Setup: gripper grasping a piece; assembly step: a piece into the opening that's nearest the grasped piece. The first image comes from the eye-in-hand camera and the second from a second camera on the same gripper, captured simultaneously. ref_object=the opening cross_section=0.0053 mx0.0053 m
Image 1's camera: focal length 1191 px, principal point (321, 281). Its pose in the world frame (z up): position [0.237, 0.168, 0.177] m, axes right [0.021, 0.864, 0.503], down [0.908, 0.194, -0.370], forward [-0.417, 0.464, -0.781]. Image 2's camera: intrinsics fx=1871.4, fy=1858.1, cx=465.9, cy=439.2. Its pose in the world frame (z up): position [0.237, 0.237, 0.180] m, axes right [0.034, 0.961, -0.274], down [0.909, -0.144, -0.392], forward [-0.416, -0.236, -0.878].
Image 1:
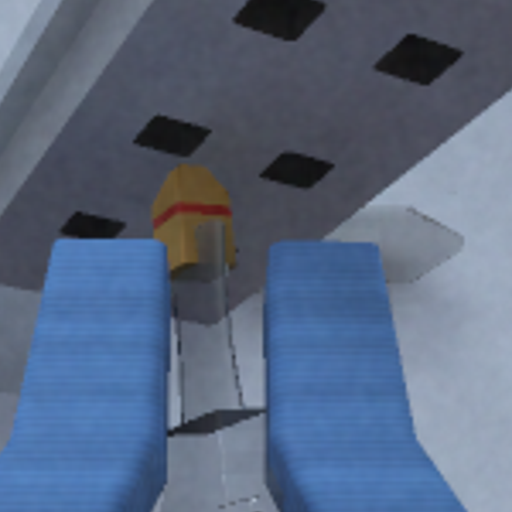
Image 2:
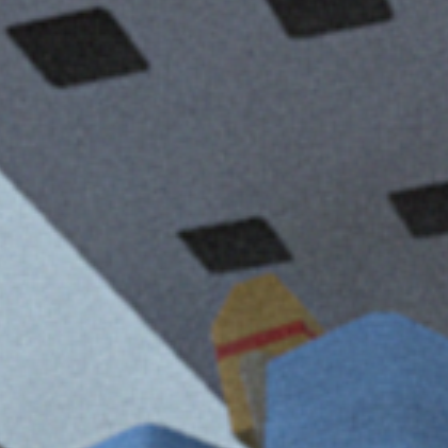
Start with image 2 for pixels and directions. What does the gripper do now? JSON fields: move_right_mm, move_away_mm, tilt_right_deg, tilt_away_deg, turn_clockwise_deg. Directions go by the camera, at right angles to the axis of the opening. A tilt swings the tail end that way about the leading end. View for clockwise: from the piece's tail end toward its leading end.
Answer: {"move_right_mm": -1.3, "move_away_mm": 0.6, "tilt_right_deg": -11, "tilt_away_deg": -1, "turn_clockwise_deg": -2}

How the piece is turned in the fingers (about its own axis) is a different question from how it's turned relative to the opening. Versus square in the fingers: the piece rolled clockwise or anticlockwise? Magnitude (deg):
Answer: clockwise, 27°
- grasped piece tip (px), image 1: (187, 170)
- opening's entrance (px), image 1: (172, 136)
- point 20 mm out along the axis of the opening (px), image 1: (163, 359)
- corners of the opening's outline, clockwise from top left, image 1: (155, 113), (213, 130), (187, 158), (130, 143)
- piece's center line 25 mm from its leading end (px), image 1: (216, 469)
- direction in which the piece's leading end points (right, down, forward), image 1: [-0.12, -0.96, 0.26]
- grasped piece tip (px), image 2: (259, 287)
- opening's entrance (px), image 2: (236, 246)
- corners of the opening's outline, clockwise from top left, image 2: (172, 231), (263, 214), (297, 260), (210, 276)
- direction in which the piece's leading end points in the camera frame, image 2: [-0.22, -0.90, 0.36]
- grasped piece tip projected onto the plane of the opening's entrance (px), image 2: (260, 241)
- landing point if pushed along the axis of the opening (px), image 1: (188, 140)
